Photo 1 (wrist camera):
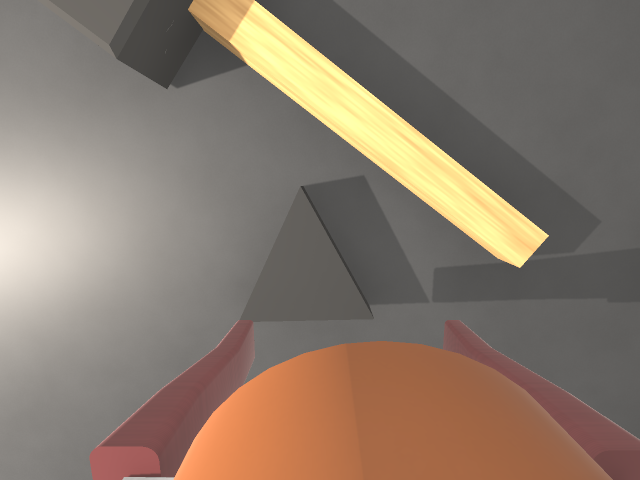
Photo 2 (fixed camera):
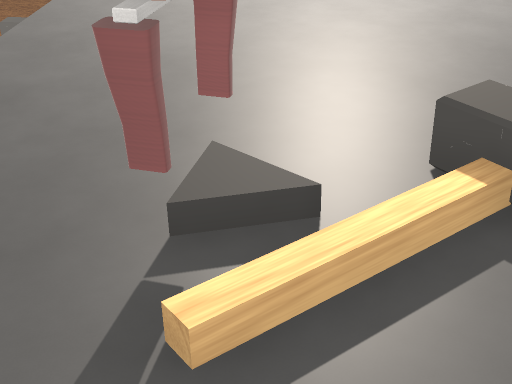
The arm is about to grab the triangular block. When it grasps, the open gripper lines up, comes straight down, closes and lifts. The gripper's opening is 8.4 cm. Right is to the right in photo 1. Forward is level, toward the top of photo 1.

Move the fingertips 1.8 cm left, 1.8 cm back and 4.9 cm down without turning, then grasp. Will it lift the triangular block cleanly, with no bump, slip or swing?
No

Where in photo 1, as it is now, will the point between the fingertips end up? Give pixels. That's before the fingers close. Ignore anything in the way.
(311, 327)

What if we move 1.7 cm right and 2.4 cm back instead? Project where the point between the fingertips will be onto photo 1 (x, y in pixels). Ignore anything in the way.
(384, 389)

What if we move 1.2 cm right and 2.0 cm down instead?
(370, 321)

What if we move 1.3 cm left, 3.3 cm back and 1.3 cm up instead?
(319, 427)

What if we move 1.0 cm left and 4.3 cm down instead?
(326, 303)
